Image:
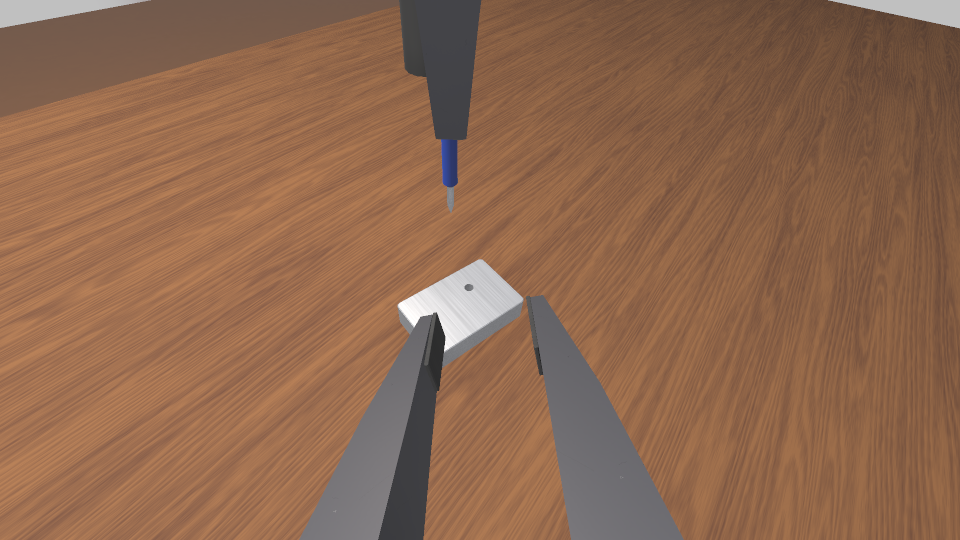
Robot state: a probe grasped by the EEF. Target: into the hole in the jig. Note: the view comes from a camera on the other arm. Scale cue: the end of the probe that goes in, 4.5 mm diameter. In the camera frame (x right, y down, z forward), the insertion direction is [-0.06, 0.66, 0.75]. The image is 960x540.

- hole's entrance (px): [468, 287]
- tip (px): [450, 212]
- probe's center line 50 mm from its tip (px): [449, 143]
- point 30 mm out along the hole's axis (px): [470, 261]
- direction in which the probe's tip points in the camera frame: [-0.04, 0.70, 0.72]
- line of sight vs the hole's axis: 38.9 degrees
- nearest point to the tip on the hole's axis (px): [472, 226]
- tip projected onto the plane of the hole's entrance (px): [450, 274]

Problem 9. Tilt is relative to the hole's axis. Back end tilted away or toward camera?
away

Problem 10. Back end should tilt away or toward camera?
toward

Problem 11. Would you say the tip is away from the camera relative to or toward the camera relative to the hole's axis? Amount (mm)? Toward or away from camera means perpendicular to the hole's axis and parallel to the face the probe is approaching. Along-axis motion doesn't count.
away, 13 mm

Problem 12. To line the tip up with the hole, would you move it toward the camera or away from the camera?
toward

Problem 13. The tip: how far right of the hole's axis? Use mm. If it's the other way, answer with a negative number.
-15

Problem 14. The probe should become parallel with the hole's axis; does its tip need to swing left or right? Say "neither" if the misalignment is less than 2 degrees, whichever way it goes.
neither
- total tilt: 3.0 degrees
